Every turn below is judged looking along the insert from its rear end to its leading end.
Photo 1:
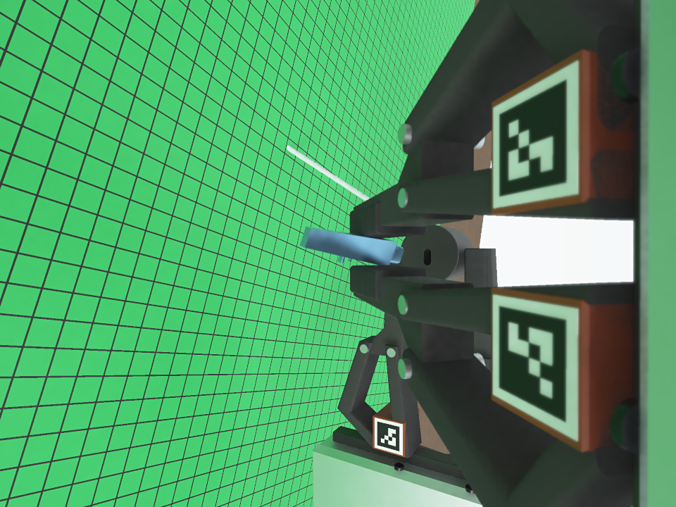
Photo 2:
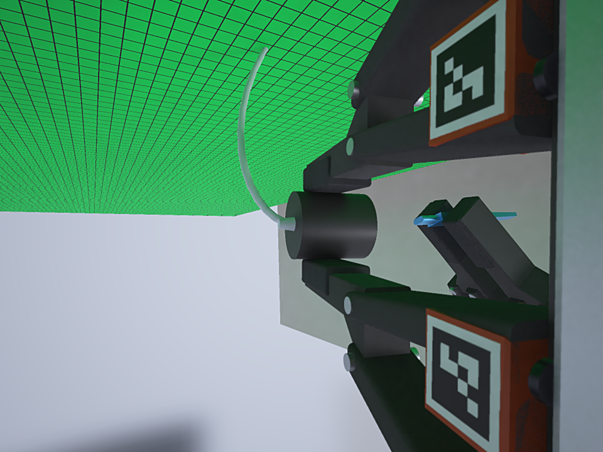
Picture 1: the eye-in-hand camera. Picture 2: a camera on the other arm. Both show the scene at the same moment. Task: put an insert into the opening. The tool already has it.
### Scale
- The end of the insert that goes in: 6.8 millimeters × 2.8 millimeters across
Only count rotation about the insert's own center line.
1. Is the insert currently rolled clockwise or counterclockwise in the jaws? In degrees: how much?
clockwise, 19°
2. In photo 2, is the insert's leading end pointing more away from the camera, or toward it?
toward
